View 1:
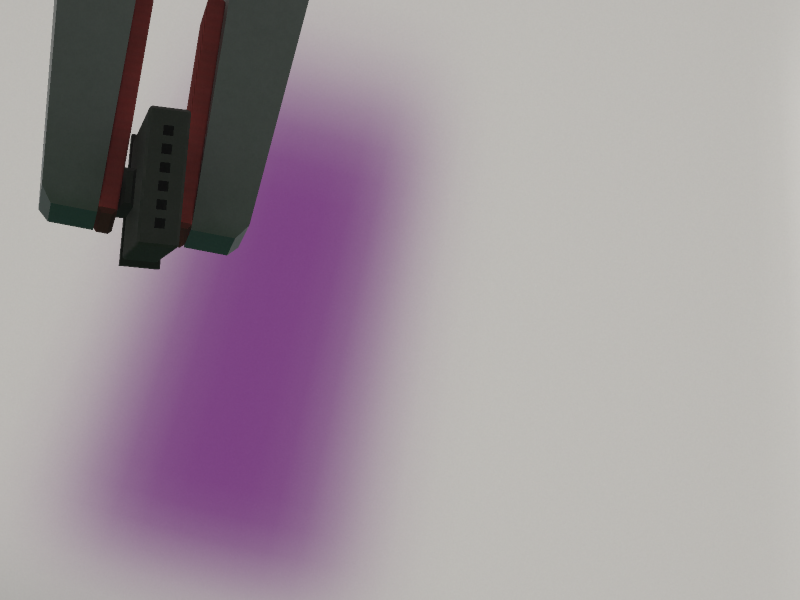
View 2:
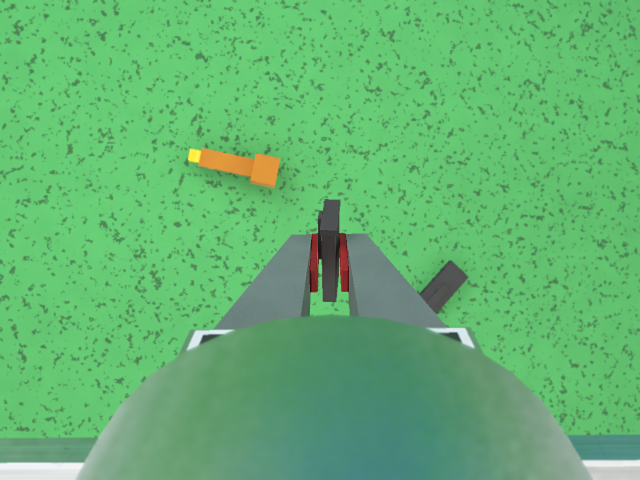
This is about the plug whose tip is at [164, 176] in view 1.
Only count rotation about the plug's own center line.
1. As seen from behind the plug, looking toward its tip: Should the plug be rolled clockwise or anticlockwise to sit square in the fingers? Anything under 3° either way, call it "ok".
anticlockwise
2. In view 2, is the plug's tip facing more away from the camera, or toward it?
away
